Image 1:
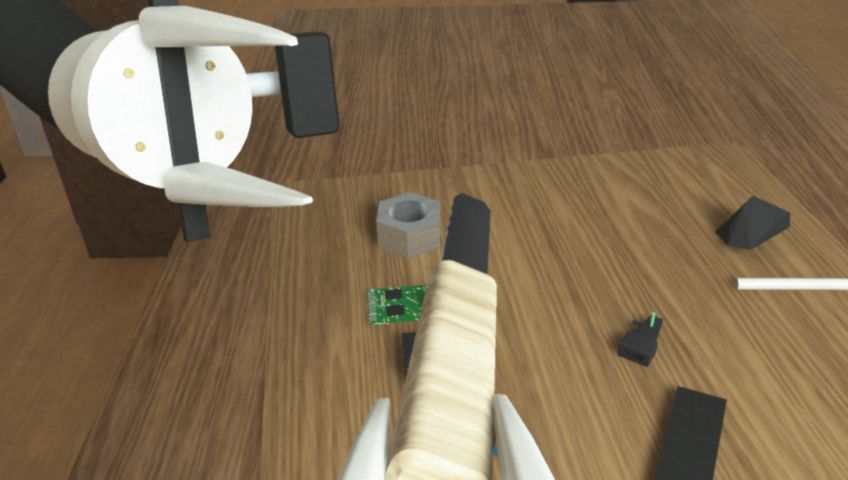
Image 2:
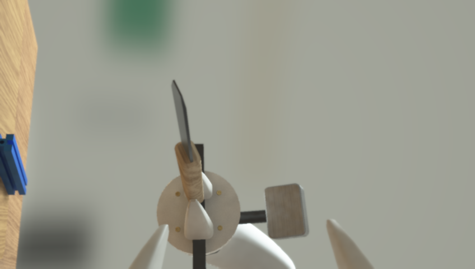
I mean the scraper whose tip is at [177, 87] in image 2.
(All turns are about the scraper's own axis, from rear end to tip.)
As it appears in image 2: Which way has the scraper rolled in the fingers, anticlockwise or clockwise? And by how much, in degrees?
anticlockwise, 23°

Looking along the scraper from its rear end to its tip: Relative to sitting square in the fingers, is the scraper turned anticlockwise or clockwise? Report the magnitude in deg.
clockwise, 23°

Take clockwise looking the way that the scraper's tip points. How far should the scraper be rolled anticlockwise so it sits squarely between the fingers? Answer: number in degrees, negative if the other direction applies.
23

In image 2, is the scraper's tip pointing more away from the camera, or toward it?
toward

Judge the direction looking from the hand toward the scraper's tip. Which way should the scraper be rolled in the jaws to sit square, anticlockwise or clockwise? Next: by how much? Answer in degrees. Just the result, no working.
anticlockwise, 23°
